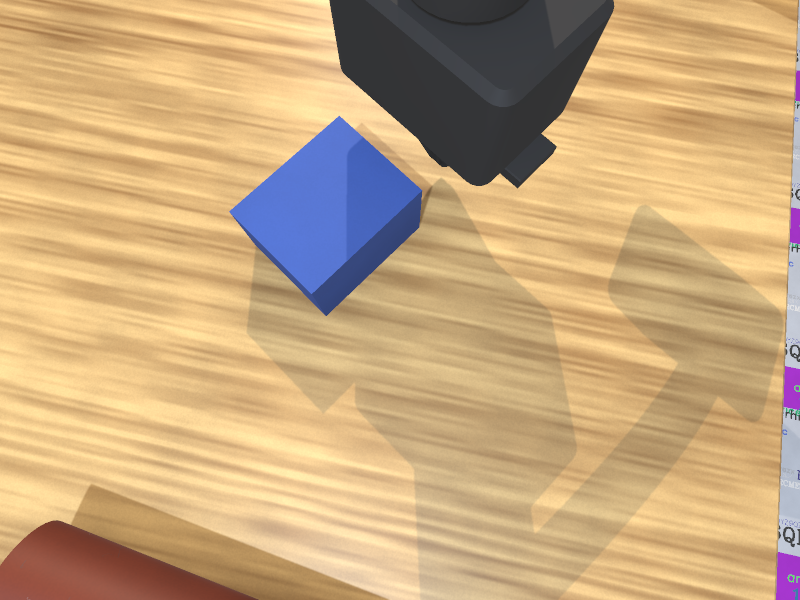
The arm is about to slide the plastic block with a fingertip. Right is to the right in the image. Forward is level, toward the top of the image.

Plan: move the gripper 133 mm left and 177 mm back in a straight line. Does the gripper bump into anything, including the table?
Yes
